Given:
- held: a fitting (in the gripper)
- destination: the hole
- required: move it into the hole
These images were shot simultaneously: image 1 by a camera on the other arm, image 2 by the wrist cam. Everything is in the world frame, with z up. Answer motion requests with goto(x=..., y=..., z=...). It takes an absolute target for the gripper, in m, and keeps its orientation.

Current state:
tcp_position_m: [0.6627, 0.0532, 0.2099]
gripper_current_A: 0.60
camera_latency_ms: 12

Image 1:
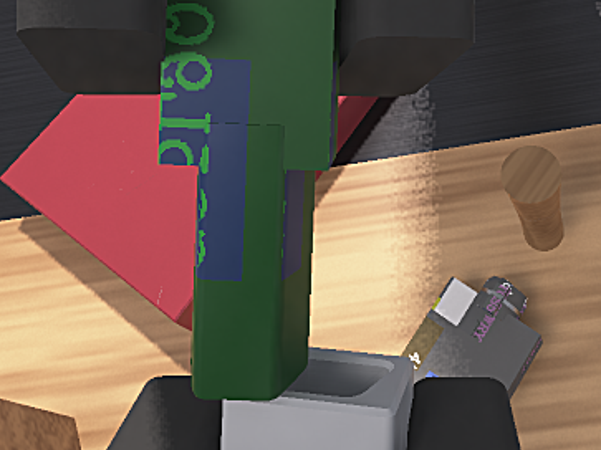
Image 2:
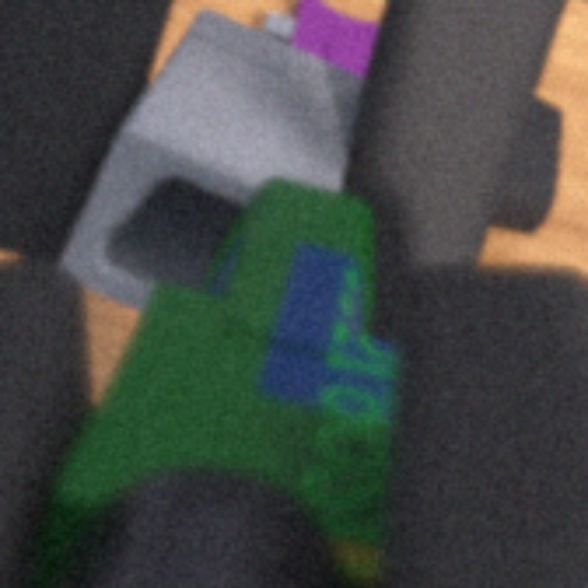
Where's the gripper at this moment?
[0.6627, 0.0532, 0.2099]
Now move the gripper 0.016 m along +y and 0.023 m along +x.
goto(x=0.6857, y=0.0692, z=0.2099)
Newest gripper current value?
0.60 A
